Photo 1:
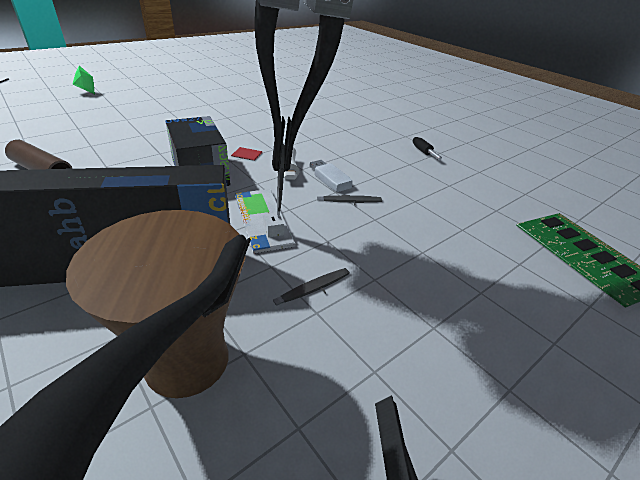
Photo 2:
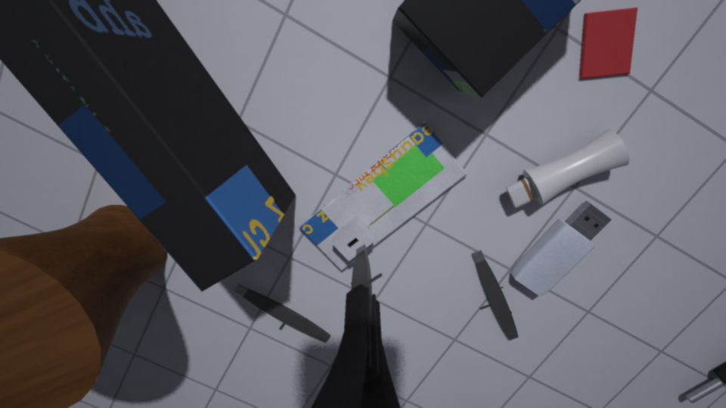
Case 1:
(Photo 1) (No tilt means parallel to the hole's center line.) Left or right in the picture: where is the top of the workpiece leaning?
Right
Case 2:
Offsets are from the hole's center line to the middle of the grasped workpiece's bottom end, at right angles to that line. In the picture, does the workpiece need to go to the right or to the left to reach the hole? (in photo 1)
It needs to go to the left.
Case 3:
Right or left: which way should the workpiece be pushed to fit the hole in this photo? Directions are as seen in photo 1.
It should be pushed to the left.
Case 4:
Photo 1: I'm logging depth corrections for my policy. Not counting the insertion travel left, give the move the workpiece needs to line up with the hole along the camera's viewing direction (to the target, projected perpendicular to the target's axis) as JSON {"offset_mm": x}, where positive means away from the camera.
{"offset_mm": -2.2}
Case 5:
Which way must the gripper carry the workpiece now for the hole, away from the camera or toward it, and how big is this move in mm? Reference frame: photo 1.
Toward the camera, 2.2 mm.
